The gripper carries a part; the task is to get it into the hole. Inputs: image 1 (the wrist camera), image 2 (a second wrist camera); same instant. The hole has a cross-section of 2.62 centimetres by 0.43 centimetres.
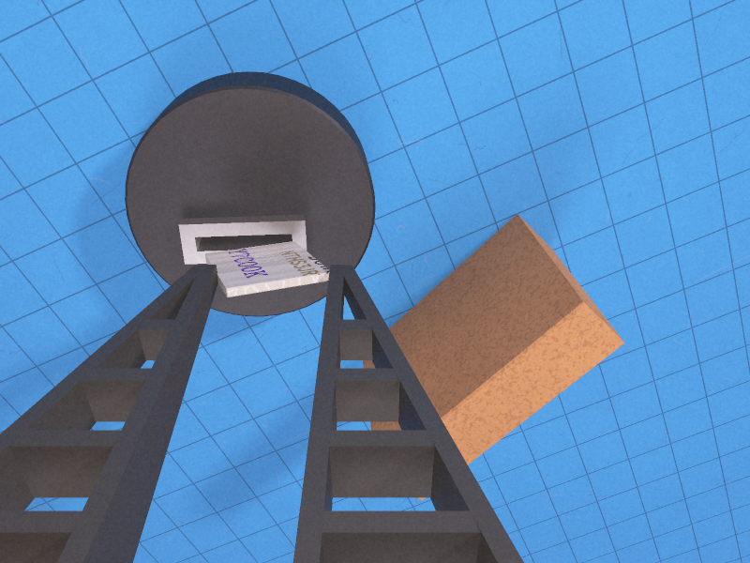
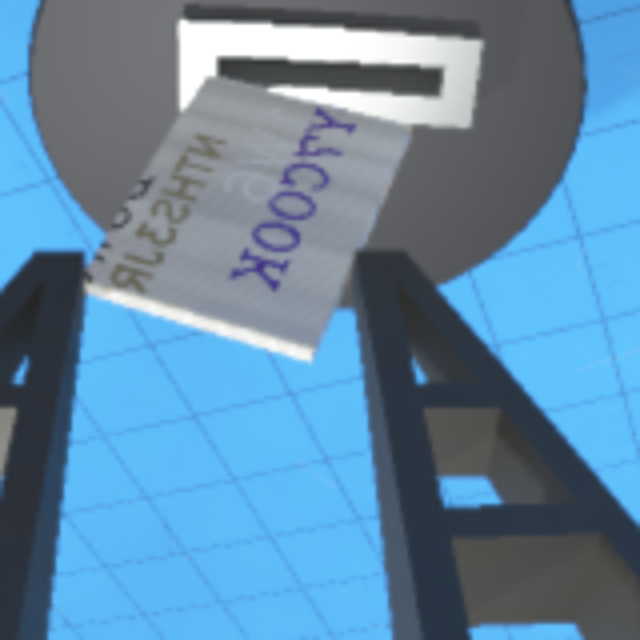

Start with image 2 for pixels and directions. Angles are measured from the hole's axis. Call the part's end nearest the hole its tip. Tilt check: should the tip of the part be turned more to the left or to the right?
left

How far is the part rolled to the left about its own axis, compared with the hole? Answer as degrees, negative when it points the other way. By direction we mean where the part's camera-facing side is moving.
0

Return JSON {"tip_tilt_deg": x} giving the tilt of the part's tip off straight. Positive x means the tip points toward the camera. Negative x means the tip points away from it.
{"tip_tilt_deg": 10}

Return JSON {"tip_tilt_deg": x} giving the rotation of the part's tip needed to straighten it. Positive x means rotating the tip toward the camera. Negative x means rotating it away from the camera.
{"tip_tilt_deg": -10}

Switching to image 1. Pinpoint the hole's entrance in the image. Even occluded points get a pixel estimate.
(244, 242)

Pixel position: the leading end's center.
(251, 250)

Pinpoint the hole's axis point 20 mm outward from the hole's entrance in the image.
(237, 276)

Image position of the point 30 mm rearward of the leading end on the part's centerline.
(278, 282)

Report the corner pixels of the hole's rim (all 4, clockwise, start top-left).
(194, 237), (291, 233), (292, 247), (196, 251)

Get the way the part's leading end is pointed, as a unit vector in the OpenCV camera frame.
[-0.38, -0.28, 0.88]

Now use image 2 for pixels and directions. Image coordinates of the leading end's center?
(307, 104)

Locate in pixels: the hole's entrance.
(329, 75)

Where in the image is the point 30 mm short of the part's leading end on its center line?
(201, 305)

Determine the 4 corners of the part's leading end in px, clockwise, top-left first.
(206, 72), (412, 124), (410, 137), (207, 86)

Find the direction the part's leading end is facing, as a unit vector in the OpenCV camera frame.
[0.38, -0.74, 0.55]

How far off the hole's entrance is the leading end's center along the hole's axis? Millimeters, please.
5.9 mm

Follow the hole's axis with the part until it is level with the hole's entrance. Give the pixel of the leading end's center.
(308, 76)

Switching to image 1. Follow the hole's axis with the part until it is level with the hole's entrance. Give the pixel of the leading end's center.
(252, 241)
